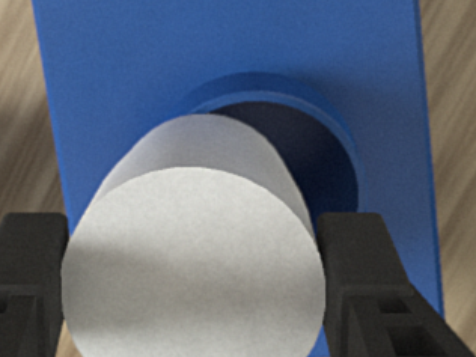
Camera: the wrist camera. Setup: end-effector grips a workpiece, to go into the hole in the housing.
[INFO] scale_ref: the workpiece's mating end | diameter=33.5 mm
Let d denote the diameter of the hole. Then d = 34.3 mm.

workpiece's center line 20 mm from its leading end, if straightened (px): [203, 249]

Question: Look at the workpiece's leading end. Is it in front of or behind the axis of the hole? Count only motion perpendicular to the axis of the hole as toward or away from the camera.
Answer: in front

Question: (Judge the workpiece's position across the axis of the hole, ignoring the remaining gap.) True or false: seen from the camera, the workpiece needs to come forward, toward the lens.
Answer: False
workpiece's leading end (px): [204, 196]
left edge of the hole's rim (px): [153, 201]

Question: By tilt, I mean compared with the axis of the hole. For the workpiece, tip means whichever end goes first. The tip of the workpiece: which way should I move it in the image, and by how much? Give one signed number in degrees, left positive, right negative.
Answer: 2°

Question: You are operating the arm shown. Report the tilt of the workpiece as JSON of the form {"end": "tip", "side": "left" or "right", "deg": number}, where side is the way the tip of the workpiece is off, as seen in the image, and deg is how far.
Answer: {"end": "tip", "side": "right", "deg": 2}
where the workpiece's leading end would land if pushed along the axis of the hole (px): [204, 192]
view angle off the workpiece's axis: 22°

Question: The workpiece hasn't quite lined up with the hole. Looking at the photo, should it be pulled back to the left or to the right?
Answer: It should be pulled back to the right.
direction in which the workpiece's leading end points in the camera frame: [0.06, -0.21, 0.98]
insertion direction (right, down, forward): [0.02, -0.22, 0.97]

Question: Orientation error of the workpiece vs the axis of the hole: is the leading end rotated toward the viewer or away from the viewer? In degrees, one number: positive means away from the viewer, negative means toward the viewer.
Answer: +1
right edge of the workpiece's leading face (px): [290, 194]
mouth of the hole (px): [256, 198]
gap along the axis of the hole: 1.7 mm
